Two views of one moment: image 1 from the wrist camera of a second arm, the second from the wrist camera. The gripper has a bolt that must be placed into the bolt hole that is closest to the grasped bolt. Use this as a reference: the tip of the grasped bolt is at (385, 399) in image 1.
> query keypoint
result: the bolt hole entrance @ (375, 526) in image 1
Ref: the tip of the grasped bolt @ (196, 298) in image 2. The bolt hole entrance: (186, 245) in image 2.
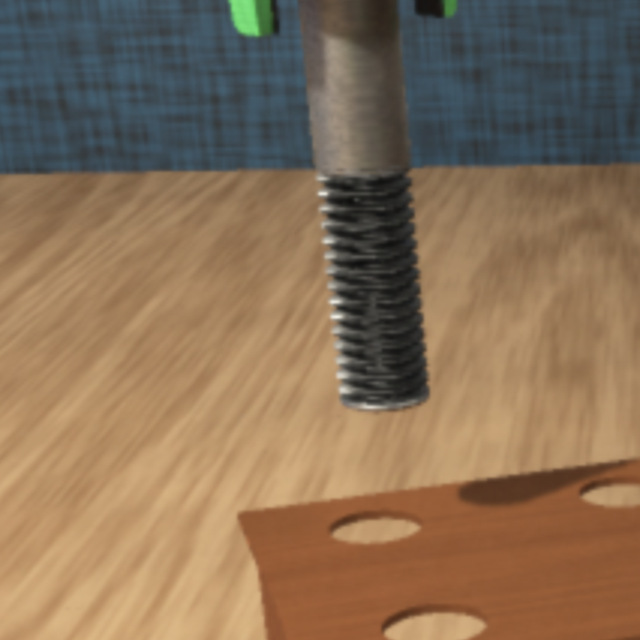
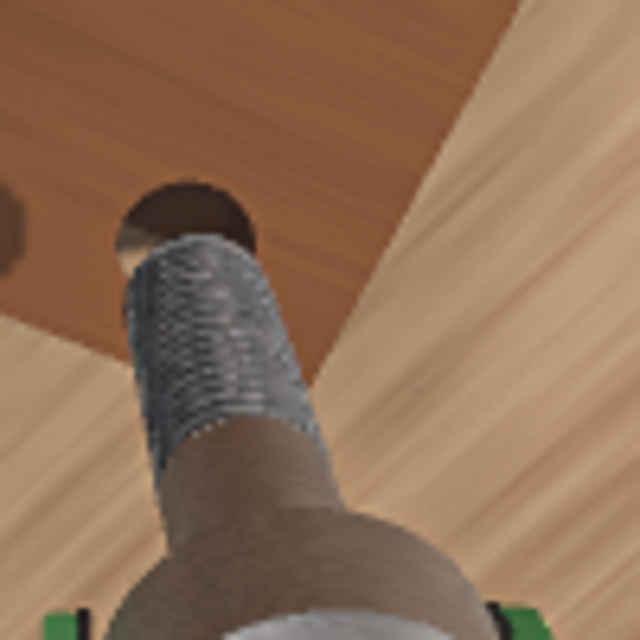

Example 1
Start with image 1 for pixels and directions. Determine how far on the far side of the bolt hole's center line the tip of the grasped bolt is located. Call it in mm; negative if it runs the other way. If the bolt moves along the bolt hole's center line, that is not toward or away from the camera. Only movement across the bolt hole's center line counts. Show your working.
Image 1: leading end at (385, 399), bolt hole at (375, 526)
Image 2: leading end at (196, 298), bolt hole at (186, 245)
Let g be the gap along the axis, d the offset away from image 1's camera, and s the offset to the right in image 1
s ≈ 3.8 mm
In image 1 it looks 21.6 mm out along the axis: 0.94 g + 0.35 d = 21.6
In image 2 it looks -0.4 mm across the axis (right is positive): -0.75 d - 0.66 s = -0.4
Solving: g = 24.0 mm, d = -2.8 mm
=> -2.8
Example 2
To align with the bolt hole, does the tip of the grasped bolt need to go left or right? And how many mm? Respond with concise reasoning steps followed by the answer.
Leading end at (385, 399), bolt hole at (375, 526)
Gap along the axis ≈ 24.1 mm
Pushed straight in, it lands at (397, 529)
Its miss has a component of 21.4 px right
Scale that way ≈ 5.69 px/mm
Offset = 21.4 / 5.69 = 3.8 mm
=> 3.8 mm left
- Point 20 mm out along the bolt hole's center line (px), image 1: (365, 419)
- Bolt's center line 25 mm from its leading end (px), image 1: (371, 256)
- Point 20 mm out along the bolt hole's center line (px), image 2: (205, 318)
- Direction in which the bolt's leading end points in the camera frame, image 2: [-0.01, -0.30, 0.96]
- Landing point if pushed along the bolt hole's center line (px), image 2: (173, 212)
